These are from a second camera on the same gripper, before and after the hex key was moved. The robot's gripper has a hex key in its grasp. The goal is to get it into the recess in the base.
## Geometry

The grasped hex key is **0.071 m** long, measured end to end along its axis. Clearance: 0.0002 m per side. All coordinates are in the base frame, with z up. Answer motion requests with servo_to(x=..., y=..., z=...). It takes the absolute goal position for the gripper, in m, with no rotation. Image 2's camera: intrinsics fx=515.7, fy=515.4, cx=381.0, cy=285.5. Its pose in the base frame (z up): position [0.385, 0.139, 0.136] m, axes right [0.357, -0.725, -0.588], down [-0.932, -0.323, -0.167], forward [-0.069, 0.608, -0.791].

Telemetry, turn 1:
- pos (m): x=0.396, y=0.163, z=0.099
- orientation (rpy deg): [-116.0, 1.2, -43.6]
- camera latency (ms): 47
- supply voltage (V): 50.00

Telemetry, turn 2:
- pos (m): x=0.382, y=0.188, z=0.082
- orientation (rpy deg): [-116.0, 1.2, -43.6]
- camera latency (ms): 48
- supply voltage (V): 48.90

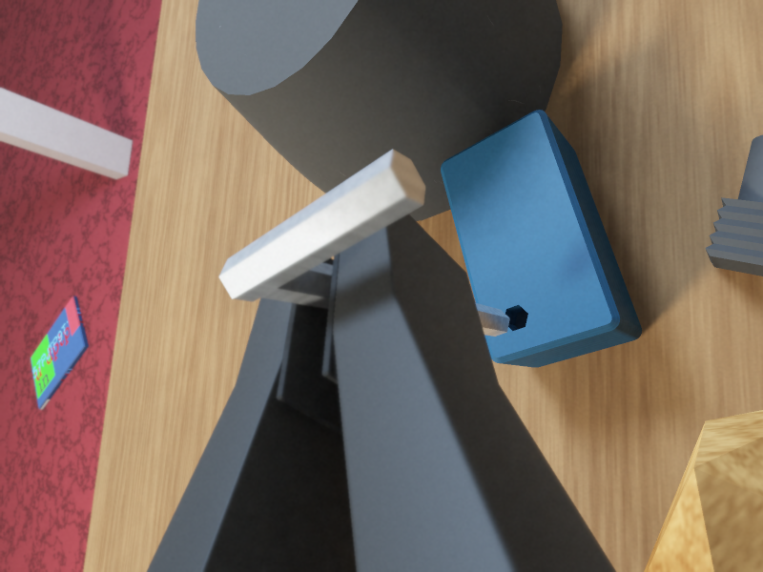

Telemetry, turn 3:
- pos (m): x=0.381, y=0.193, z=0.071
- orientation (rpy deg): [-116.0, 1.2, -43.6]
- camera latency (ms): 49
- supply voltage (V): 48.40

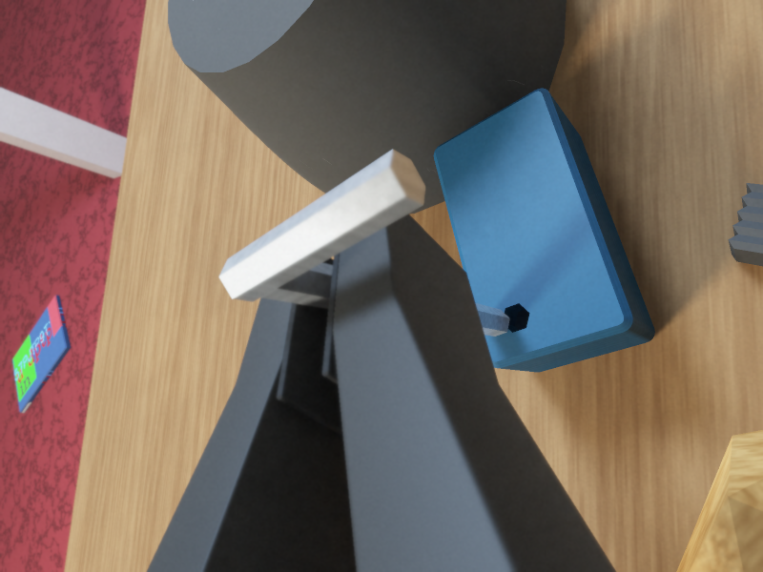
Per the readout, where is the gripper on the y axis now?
0.193
